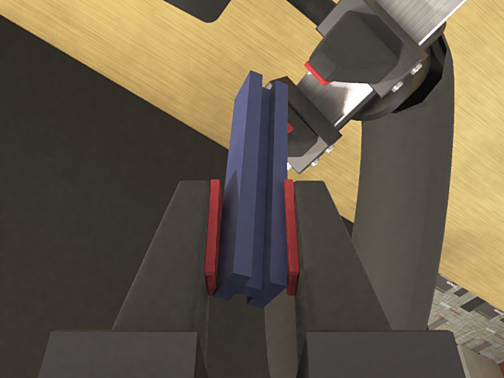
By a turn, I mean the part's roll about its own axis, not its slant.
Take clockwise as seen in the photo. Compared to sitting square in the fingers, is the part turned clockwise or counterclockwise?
Clockwise
